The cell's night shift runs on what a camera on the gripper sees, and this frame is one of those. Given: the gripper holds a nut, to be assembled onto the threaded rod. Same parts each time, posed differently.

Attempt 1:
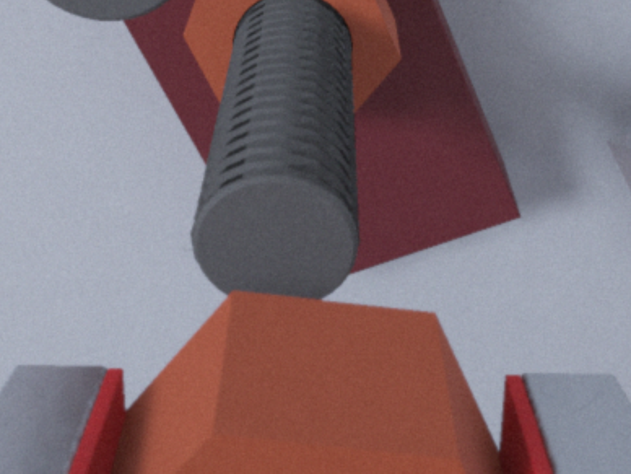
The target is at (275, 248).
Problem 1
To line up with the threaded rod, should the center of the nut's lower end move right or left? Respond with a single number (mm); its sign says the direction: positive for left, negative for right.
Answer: +5.1
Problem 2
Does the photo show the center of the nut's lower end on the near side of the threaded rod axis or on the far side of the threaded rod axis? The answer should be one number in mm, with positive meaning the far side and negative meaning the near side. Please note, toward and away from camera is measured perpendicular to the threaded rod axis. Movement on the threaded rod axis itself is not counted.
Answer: +5.7
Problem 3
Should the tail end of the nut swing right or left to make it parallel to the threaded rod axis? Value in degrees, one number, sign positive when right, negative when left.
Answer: 0
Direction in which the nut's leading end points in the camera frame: [0.02, -0.43, 0.90]

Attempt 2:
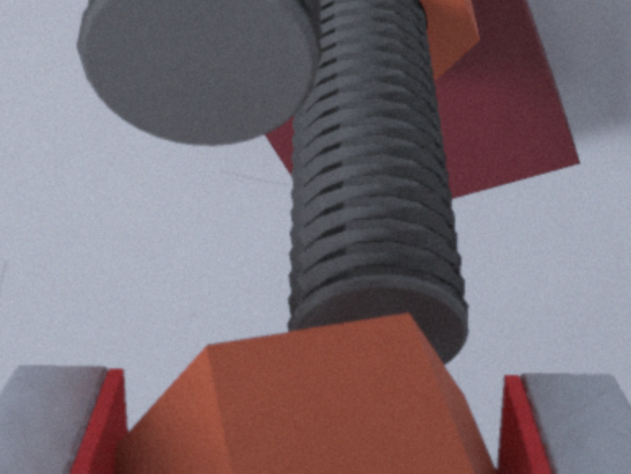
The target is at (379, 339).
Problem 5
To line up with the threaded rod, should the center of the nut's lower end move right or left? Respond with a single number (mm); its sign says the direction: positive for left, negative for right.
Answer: -9.2
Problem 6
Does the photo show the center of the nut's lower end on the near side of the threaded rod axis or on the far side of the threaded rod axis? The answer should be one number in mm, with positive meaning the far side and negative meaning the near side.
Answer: -0.6
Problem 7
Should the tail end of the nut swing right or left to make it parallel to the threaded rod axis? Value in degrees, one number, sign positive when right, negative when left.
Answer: -15
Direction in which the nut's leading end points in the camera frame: [-0.25, -0.63, 0.73]

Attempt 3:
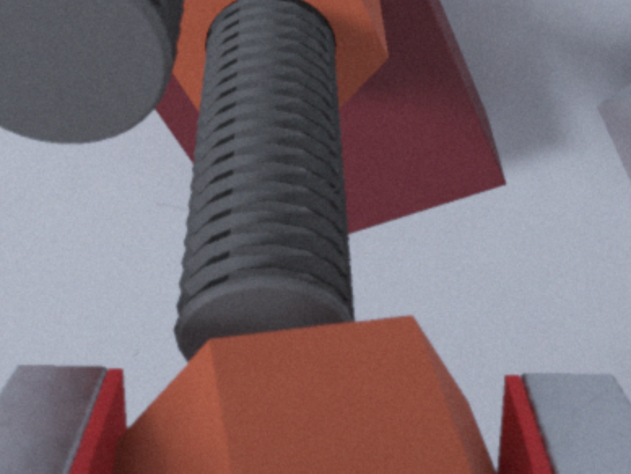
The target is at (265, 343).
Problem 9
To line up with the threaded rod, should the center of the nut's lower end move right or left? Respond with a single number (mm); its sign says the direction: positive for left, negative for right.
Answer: +2.9
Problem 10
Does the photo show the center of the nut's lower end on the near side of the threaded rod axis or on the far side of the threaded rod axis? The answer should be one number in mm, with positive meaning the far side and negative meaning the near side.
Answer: -0.6
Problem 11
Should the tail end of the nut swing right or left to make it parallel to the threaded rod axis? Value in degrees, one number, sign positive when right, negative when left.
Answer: -12
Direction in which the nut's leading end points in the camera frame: [-0.22, -0.62, 0.75]

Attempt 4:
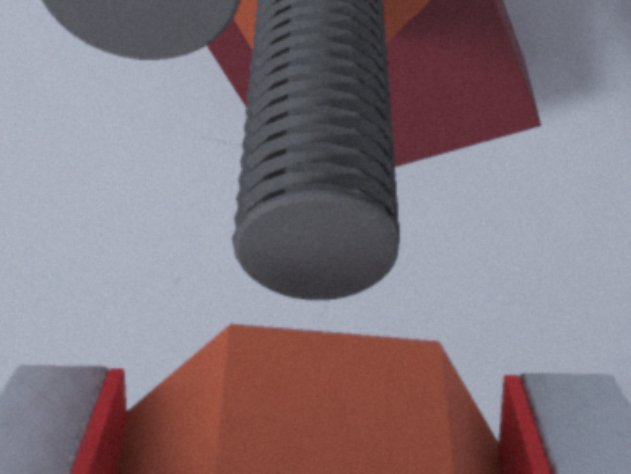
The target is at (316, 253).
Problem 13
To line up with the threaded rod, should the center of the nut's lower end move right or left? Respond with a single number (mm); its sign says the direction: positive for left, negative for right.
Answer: 0.0
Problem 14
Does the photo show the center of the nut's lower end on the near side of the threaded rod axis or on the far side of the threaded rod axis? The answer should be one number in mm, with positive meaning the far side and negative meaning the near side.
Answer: 0.0
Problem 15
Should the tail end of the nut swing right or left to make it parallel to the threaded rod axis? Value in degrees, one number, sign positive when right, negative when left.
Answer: 0
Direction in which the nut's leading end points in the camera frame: [0.02, -0.65, 0.76]

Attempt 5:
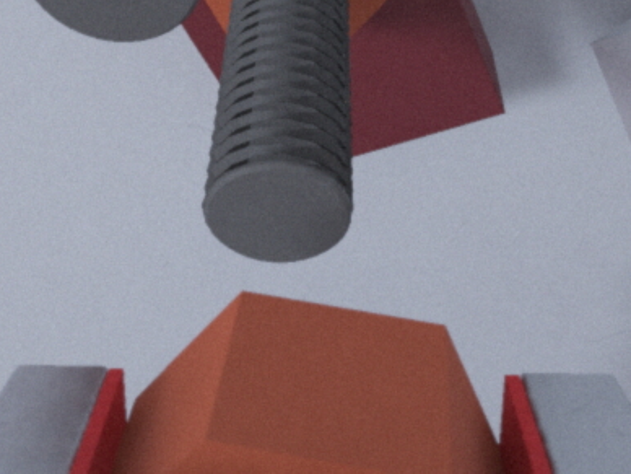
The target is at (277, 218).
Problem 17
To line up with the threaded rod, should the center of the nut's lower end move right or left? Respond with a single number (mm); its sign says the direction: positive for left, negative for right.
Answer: +5.6
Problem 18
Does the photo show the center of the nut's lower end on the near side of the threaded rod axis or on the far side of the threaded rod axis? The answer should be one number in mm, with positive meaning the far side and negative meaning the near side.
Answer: -6.2
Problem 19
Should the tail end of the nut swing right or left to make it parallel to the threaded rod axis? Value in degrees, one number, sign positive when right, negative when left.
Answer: +5
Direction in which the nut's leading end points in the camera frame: [0.10, -0.46, 0.88]

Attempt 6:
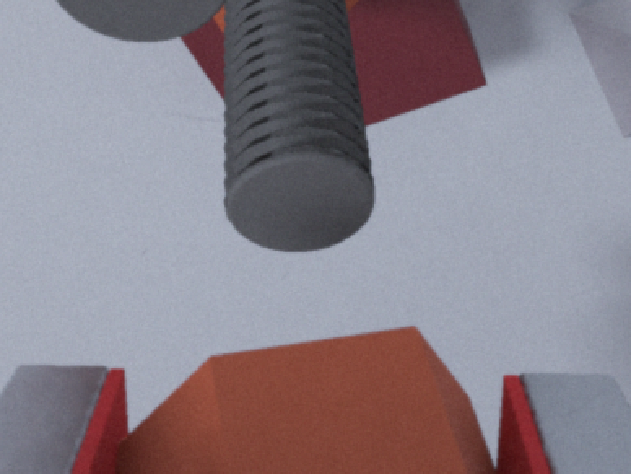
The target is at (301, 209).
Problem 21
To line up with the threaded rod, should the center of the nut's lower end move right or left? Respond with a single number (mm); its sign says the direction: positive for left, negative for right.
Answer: -2.3
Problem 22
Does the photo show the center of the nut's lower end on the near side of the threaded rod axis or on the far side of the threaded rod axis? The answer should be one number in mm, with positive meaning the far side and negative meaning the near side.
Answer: -5.9
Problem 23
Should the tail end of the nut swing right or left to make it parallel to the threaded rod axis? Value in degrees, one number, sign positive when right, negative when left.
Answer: -9
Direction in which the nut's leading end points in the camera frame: [-0.22, -0.70, 0.68]

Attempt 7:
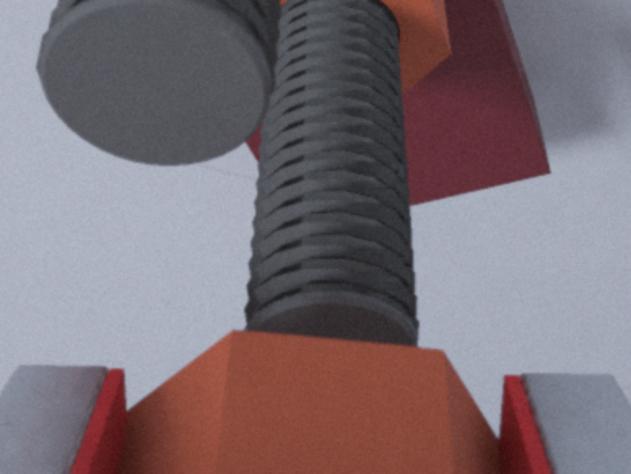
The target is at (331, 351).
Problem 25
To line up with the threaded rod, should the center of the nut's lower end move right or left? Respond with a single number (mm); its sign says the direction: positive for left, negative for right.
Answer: -1.4
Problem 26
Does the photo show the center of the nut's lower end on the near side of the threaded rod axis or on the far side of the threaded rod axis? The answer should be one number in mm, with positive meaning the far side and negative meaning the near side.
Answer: -4.0
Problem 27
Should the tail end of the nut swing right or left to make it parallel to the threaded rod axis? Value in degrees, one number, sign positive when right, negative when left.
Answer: +1
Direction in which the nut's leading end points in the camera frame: [0.04, -0.68, 0.73]

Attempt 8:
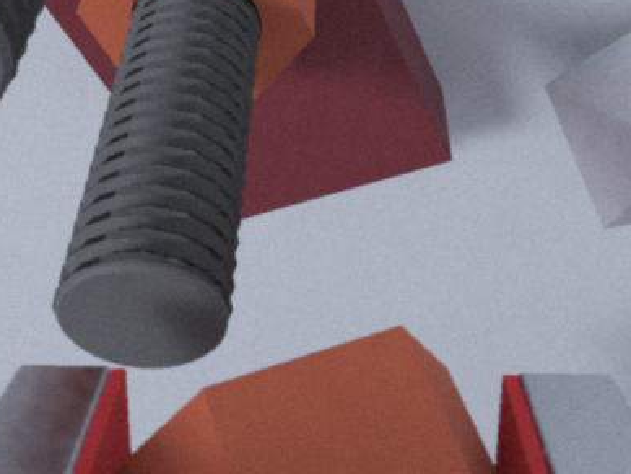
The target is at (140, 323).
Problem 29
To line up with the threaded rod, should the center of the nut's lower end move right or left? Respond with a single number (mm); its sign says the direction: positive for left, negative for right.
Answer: +15.8
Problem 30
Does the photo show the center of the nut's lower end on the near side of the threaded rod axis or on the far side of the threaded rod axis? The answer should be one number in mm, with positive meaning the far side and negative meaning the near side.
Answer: -3.8
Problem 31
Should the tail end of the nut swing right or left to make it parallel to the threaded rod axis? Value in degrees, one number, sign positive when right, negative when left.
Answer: -24
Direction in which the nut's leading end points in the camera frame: [-0.36, -0.74, 0.56]
